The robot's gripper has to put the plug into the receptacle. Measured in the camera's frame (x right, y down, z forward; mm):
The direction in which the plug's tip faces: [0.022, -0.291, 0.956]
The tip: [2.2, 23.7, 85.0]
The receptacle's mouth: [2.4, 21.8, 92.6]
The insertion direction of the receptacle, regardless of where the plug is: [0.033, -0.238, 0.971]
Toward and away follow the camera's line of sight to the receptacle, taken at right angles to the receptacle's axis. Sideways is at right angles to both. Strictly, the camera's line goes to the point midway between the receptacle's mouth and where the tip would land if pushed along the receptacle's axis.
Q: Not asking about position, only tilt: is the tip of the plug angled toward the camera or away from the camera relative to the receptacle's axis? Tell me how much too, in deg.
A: Toward, 3 degrees

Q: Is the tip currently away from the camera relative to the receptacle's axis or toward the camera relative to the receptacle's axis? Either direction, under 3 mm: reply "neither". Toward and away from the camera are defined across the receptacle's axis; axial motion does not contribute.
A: neither

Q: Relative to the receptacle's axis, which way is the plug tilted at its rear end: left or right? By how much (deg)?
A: Right, 1 degree
